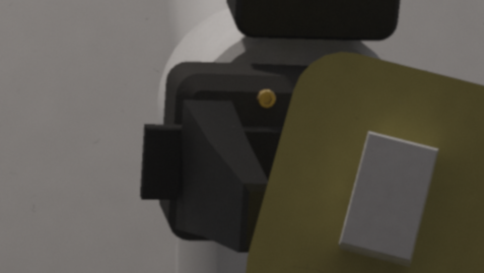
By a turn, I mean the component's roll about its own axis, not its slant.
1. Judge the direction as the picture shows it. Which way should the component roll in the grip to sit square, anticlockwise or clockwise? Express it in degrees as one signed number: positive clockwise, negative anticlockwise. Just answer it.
-15.4
